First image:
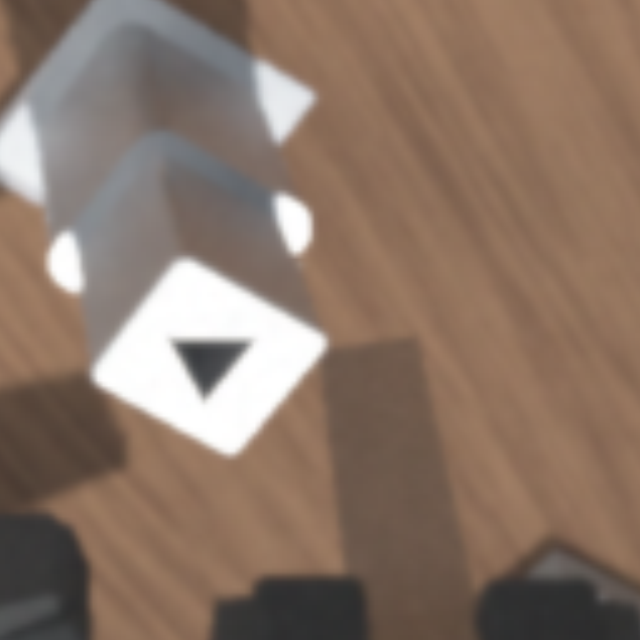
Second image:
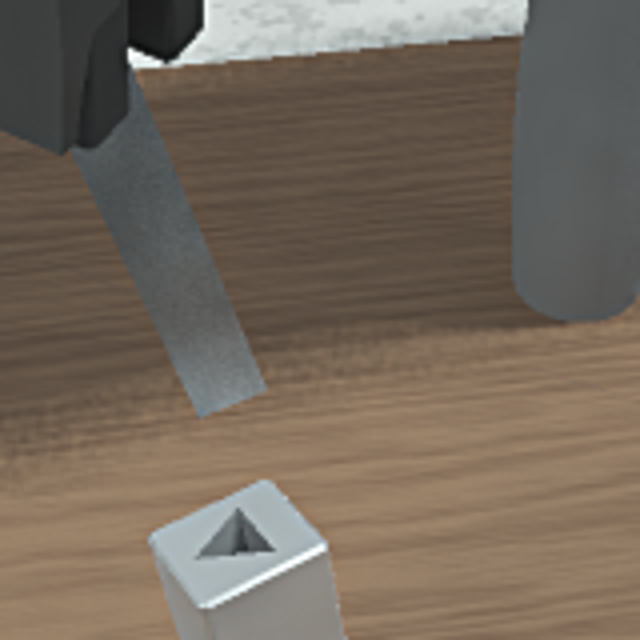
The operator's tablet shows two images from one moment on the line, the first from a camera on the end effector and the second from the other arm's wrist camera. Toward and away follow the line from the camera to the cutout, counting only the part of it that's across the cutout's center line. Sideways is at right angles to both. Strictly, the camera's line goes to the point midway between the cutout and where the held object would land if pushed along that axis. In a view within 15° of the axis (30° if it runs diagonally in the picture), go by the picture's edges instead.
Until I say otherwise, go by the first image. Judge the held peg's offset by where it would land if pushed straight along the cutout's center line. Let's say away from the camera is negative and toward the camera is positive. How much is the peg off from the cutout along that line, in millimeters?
+1.0 mm
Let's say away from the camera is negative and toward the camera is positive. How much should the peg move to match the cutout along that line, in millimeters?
-1.0 mm
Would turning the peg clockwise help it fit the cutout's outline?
Yes.
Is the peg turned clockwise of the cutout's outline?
No.
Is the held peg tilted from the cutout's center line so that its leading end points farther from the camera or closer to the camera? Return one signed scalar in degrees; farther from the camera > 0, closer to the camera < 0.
+7
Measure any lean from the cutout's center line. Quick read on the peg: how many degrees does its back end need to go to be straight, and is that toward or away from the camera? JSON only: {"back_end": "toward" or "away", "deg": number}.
{"back_end": "away", "deg": 7}
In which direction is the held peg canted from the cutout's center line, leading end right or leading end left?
right
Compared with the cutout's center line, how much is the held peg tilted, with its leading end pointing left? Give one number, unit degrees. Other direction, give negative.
-5
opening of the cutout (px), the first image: (209, 360)
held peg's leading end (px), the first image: (370, 368)
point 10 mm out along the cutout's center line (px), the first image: (226, 426)
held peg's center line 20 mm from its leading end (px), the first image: (393, 497)
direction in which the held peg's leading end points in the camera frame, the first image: [0.13, -0.44, 0.89]
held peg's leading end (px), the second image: (228, 392)
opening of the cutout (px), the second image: (235, 538)
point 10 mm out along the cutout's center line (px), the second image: (216, 464)
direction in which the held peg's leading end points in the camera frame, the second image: [0.24, 0.63, 0.74]
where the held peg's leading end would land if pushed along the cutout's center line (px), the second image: (245, 463)
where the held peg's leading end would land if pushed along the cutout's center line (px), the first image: (346, 305)
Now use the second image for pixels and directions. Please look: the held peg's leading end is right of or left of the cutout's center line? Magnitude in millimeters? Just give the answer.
2.9 mm right
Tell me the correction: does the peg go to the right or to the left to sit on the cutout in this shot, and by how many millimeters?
To the left, 2.9 millimeters
